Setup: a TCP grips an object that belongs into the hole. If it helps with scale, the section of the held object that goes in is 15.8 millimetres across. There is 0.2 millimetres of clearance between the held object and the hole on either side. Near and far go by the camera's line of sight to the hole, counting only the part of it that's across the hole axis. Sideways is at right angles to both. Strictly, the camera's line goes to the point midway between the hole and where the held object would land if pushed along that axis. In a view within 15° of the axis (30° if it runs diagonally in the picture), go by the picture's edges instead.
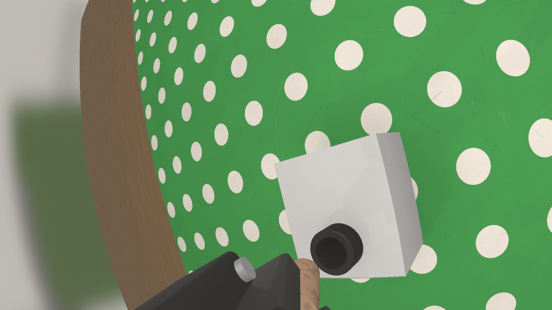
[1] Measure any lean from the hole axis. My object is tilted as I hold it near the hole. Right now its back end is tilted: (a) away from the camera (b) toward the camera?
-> b
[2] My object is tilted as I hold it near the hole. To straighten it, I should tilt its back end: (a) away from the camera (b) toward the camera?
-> a
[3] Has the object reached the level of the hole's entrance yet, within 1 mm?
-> no
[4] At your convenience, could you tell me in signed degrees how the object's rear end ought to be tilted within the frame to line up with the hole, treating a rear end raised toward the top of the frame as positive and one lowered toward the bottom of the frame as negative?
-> +19°
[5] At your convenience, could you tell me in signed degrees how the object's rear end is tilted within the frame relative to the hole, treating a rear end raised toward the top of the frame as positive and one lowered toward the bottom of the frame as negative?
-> -19°
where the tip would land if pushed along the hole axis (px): (325, 256)
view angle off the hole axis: 37 degrees
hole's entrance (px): (330, 253)
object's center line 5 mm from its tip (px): (302, 278)
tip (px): (303, 272)
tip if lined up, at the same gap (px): (309, 269)
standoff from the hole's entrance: 17.6 mm
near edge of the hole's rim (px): (342, 244)
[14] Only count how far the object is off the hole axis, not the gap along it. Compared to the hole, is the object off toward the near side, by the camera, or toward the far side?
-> Toward the far side, 3.4 mm.
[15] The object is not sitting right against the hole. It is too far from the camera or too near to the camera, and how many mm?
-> Too far from the camera, by 3.4 mm.
